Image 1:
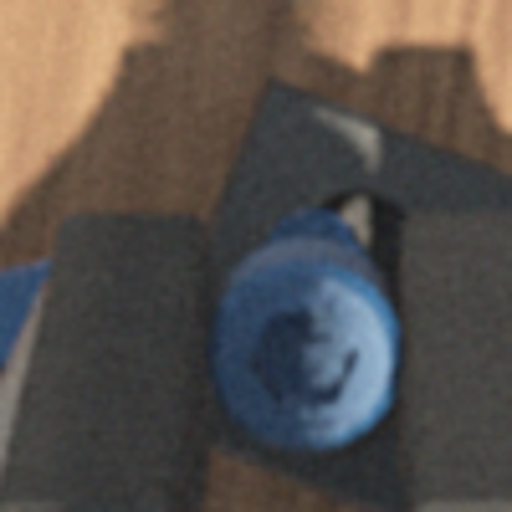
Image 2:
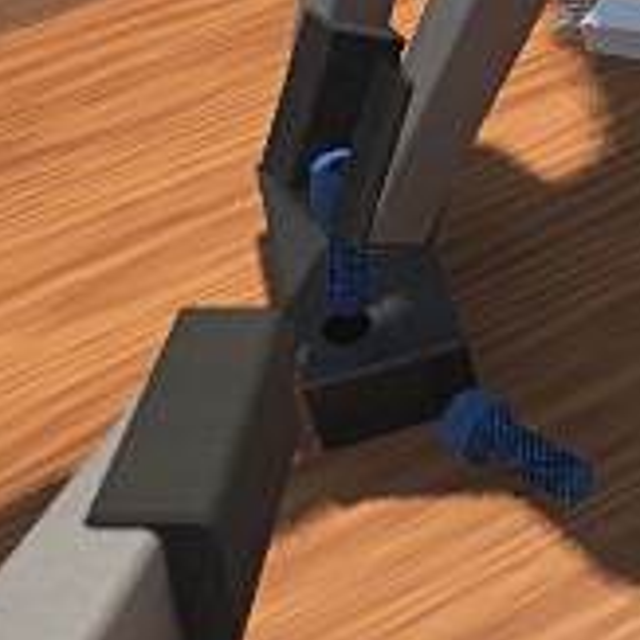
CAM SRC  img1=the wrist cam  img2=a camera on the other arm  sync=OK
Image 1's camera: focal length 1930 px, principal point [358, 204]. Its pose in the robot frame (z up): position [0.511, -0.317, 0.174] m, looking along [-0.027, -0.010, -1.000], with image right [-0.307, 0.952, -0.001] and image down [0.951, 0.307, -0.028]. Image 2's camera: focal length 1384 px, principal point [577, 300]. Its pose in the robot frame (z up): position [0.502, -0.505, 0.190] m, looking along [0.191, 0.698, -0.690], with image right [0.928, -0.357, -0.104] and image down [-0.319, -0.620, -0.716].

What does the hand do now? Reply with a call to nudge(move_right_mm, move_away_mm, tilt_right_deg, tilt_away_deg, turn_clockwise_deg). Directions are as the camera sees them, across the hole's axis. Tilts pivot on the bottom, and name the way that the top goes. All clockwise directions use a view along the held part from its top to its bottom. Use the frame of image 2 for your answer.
nudge(-1.9, 2.9, -12, -5, 0)
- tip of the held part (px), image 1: [314, 257]
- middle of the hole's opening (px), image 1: [358, 247]
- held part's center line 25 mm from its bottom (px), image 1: [304, 346]
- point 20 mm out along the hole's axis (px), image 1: [358, 246]
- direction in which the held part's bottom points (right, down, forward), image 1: [0.00, -0.20, 0.98]
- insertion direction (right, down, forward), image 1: [0.00, 0.03, 1.00]
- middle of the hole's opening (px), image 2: [347, 326]
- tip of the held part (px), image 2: [351, 302]
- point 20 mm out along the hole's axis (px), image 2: [321, 245]
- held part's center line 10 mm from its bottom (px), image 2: [349, 255]
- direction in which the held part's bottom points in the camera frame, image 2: [-0.08, 0.81, 0.58]
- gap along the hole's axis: 8.0 mm
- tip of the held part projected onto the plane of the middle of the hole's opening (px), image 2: [360, 333]
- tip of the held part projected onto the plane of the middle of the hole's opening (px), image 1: [316, 257]
